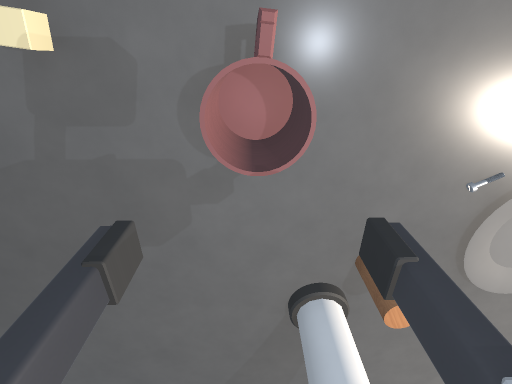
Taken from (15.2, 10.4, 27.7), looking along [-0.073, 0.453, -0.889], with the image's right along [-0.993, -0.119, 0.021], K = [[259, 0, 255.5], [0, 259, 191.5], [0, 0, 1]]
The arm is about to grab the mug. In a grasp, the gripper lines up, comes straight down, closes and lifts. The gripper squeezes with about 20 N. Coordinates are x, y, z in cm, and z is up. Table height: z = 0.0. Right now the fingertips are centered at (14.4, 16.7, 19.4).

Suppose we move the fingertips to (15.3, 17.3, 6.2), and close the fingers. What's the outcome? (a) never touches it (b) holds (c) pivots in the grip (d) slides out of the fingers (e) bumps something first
e
